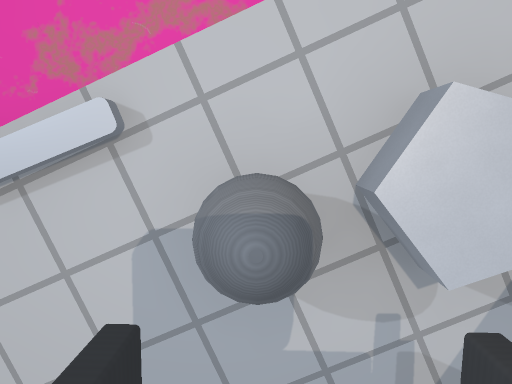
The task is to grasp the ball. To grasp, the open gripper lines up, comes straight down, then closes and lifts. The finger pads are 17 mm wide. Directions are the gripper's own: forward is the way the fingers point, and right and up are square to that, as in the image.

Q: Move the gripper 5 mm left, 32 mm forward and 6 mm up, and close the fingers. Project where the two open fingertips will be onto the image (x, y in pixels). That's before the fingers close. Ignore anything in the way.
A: [157, 292] and [399, 298]

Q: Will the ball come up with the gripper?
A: No.
